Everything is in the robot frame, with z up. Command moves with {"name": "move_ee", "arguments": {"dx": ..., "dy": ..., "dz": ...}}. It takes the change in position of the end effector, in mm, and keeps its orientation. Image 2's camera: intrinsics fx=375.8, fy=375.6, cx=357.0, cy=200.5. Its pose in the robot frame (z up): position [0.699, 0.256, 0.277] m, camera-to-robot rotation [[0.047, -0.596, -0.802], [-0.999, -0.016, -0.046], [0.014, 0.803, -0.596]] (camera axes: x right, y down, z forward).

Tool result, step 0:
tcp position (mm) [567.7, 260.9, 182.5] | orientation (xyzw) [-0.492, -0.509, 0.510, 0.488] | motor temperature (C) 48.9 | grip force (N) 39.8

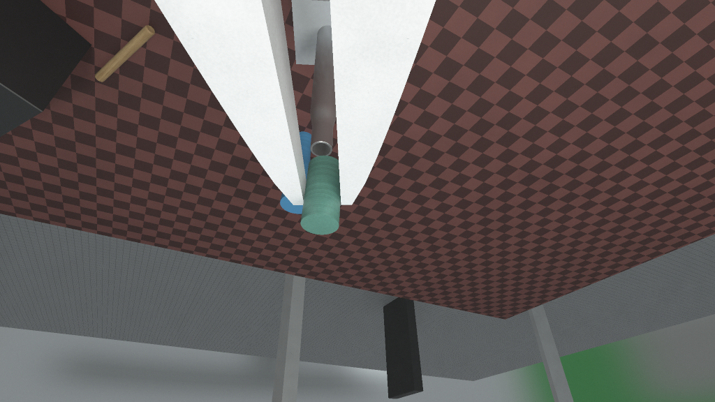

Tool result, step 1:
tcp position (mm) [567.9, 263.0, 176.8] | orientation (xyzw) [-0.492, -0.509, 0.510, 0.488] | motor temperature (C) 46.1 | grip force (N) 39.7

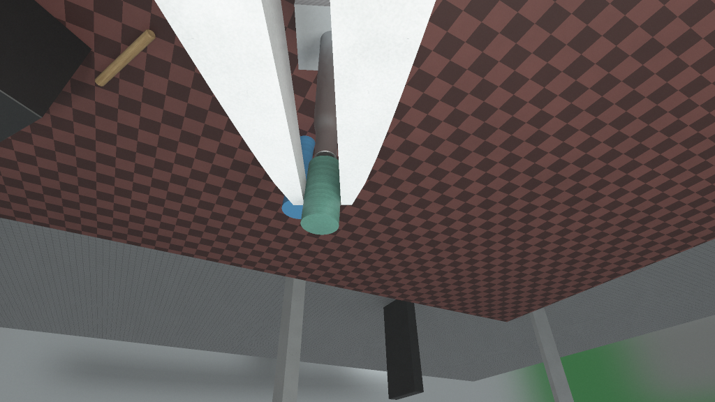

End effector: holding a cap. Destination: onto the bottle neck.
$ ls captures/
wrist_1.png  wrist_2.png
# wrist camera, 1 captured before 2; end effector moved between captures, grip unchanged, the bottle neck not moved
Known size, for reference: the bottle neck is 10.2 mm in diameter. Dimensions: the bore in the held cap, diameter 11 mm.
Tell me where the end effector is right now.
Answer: [567.9, 263.0, 176.8]

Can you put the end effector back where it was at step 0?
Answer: {"name": "move_ee", "arguments": {"dx": -0.2, "dy": -2.1, "dz": 5.7}}

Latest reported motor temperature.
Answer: 46.1 C
